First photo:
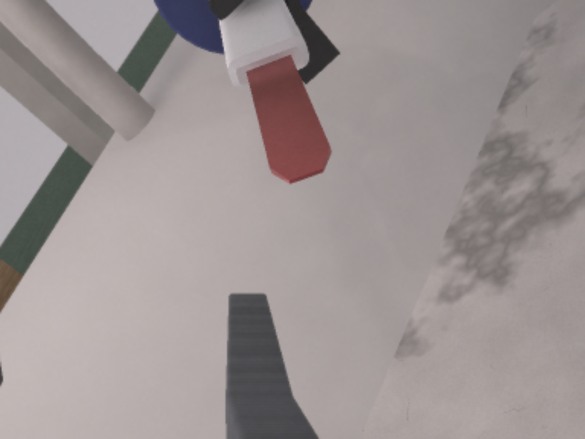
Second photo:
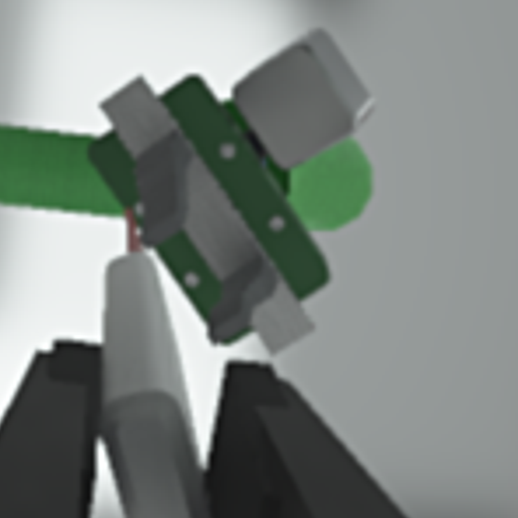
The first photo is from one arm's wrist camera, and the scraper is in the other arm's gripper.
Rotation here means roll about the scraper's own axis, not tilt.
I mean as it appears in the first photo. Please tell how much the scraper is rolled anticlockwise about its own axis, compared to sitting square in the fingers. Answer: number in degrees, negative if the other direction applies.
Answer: -23
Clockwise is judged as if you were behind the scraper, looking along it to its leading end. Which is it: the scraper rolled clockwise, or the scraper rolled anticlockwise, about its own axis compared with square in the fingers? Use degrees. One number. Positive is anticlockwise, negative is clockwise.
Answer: 23
